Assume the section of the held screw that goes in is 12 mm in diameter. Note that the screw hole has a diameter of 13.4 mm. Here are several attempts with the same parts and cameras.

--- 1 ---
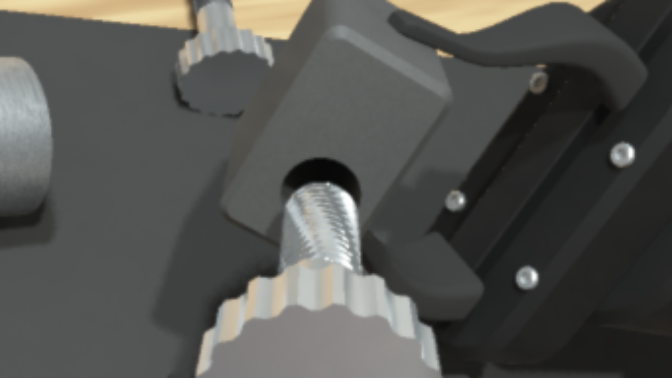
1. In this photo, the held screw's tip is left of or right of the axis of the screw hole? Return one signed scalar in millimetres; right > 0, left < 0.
0

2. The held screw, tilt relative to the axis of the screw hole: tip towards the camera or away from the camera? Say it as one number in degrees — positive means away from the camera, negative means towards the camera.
0
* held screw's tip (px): (320, 215)
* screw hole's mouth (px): (320, 194)
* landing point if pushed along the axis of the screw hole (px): (320, 194)
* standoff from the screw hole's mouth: 8 mm

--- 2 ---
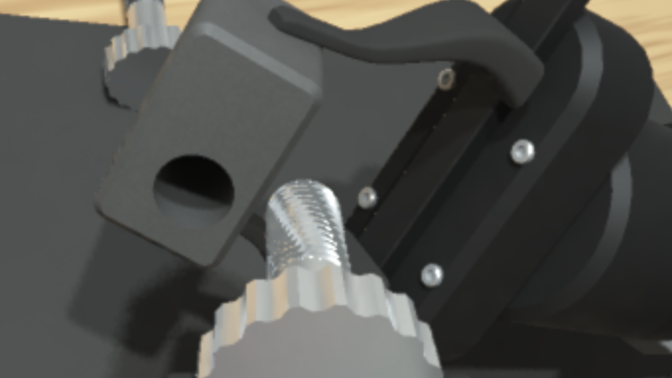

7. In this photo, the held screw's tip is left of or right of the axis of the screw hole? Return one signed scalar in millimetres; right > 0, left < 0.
+18
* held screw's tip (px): (302, 212)
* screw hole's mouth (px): (193, 192)
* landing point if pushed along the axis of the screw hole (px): (303, 192)
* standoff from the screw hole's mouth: 8 mm

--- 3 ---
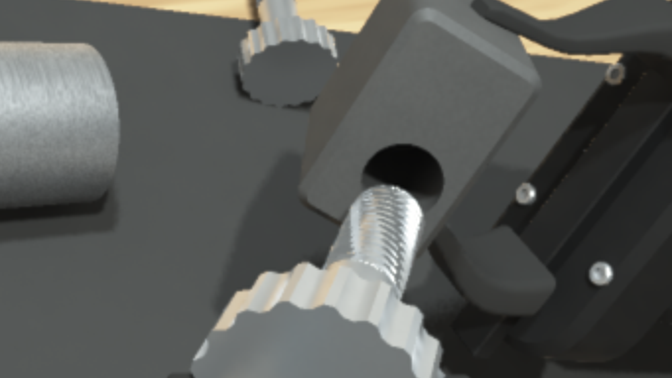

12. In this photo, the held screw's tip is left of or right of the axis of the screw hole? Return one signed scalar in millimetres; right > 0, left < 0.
-3

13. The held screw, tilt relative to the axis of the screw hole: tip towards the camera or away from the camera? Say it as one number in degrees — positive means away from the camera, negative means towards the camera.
+1
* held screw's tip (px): (387, 218)
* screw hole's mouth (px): (402, 182)
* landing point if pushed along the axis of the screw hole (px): (386, 201)
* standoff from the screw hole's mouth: 6 mm

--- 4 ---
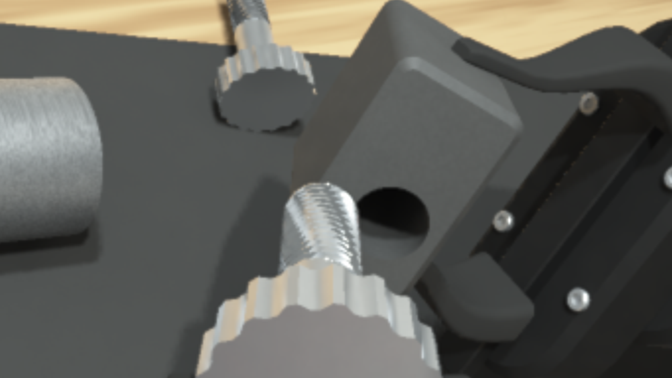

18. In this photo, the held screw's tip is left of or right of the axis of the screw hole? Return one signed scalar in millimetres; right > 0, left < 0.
-11

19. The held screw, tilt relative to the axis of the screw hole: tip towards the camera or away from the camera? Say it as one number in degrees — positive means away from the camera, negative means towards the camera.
0
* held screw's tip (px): (320, 215)
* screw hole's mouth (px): (389, 223)
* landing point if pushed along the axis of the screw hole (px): (320, 198)
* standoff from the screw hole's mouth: 6 mm

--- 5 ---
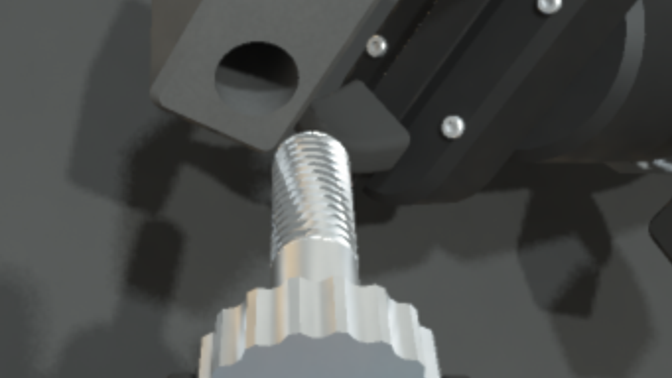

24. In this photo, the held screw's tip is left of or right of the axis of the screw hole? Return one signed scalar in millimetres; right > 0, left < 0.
+6

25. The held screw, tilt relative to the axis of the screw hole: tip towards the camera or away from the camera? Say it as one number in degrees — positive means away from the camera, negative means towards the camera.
+1
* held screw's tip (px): (310, 162)
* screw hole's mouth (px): (256, 79)
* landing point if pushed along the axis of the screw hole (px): (301, 117)
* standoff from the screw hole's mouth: 13 mm

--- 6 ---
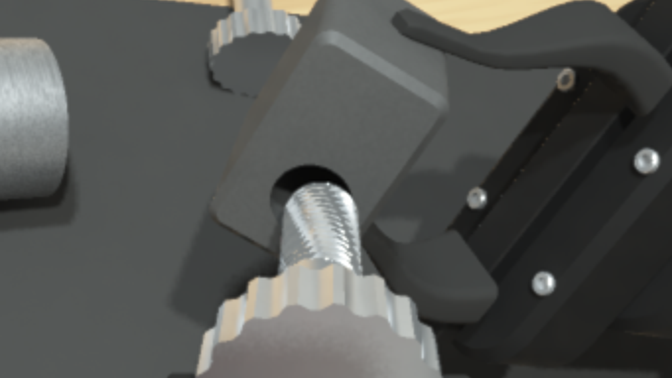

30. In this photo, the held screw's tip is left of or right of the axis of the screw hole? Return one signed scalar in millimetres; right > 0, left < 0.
+2

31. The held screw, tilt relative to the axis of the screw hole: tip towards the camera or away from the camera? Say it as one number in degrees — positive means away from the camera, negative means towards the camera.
+3
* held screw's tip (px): (320, 215)
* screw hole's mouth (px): (311, 202)
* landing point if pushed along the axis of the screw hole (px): (322, 206)
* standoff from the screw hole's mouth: 3 mm

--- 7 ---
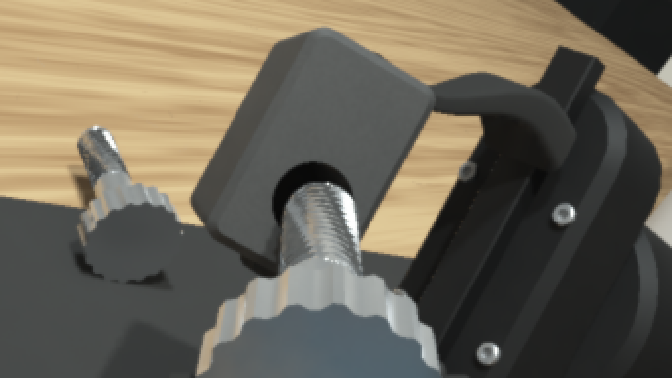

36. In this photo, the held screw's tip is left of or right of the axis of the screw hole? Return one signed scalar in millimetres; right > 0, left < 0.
+1

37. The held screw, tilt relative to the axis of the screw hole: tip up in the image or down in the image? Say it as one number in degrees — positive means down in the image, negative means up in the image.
-18
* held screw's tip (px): (320, 215)
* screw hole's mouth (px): (313, 203)
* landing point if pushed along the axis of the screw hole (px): (316, 213)

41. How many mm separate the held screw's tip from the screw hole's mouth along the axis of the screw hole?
Unclear when looking along the axis: about 0 to 6 mm. A look from the side would help.

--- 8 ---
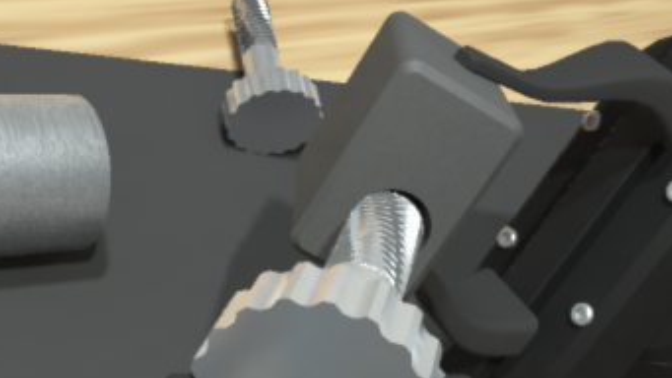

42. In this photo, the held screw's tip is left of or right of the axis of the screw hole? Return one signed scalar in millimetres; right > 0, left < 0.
-1
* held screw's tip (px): (386, 225)
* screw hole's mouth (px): (391, 226)
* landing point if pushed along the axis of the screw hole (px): (384, 203)
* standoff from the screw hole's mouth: 9 mm
